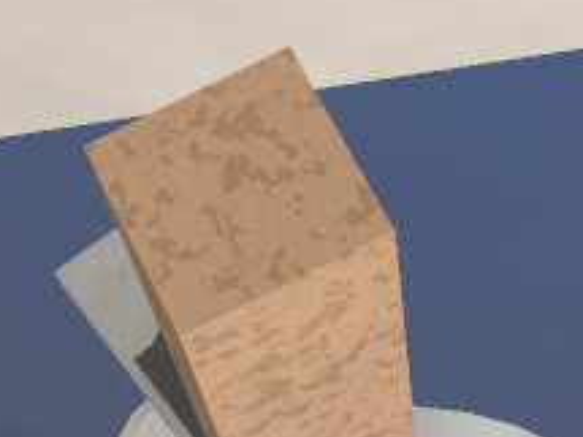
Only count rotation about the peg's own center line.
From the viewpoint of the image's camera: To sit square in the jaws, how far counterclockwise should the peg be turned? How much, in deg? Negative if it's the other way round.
10
